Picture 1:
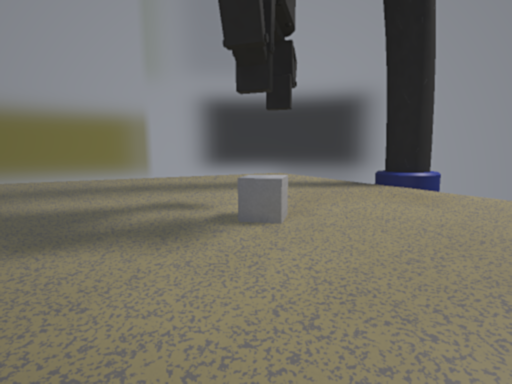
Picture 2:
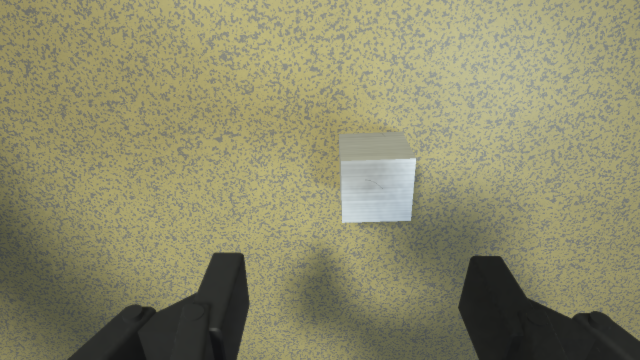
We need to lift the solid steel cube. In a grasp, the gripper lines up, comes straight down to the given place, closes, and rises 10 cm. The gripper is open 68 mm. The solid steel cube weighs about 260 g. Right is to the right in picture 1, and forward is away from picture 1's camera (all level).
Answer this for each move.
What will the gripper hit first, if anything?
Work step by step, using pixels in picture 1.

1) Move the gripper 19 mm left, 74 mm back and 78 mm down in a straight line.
Path of the gripper's tip: [268, 102] to [240, 221]
Height above the table: 89 mm to 12 mm
After 81 mm, a finger hits the solid steel cube at [253, 176].
Answer: The solid steel cube
